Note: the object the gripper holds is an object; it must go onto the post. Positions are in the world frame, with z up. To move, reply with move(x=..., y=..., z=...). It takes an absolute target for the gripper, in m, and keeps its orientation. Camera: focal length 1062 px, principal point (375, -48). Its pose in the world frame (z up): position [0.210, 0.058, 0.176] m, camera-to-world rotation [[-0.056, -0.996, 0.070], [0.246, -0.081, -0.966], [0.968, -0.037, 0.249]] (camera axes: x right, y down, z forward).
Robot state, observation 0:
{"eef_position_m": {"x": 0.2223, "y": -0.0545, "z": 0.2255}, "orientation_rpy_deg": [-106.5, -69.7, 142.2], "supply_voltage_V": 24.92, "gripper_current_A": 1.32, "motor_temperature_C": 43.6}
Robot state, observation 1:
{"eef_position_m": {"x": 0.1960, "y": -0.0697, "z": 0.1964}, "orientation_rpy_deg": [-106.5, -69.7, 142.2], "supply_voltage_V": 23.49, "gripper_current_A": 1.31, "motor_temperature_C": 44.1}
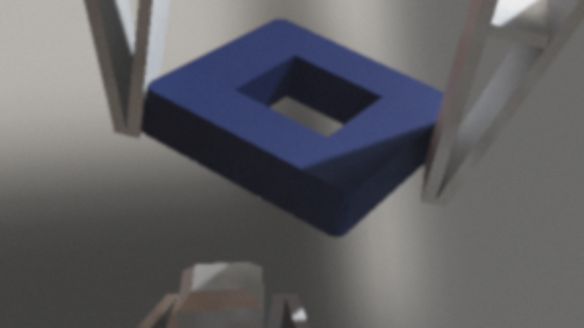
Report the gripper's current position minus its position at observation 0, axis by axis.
{"x": -0.0263, "y": -0.0152, "z": -0.0291}
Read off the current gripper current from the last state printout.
1.31 A
